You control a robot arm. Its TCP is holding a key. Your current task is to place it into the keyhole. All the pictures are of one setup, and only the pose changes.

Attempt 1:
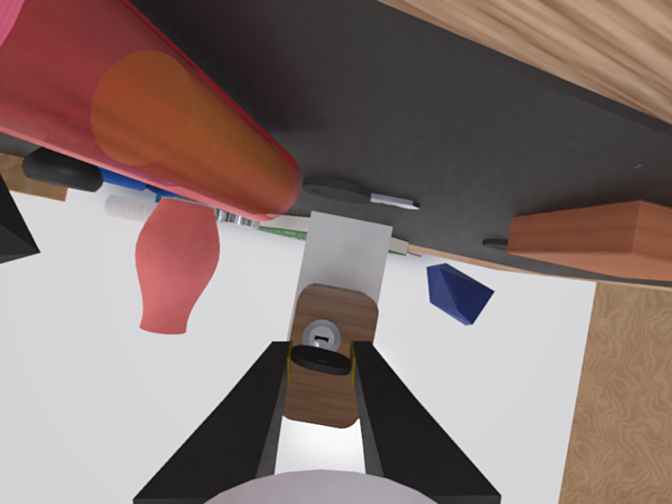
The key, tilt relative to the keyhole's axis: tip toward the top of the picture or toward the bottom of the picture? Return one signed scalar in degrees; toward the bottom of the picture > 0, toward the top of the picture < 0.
-2
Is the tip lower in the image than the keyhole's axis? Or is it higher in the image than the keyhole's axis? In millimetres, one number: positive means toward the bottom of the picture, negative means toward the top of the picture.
-0.1
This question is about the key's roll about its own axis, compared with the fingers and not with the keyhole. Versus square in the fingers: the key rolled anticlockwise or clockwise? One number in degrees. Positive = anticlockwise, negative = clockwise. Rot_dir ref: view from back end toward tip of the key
-13
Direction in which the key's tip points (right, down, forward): [-0.03, -0.02, 1.00]

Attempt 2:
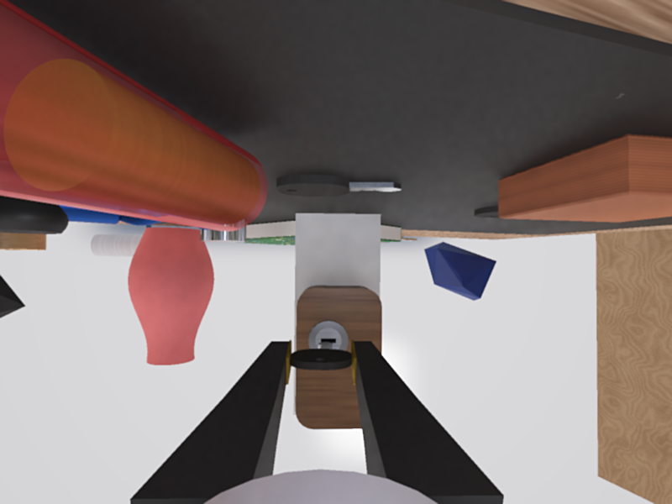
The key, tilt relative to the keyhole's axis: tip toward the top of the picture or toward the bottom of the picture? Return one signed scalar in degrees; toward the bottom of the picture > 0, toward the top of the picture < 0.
0
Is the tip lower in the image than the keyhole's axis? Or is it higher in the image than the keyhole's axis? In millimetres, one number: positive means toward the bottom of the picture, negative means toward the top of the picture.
1.1
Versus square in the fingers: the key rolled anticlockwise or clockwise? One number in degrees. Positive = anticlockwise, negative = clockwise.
0
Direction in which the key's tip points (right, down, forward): [0.03, 0.03, 1.00]
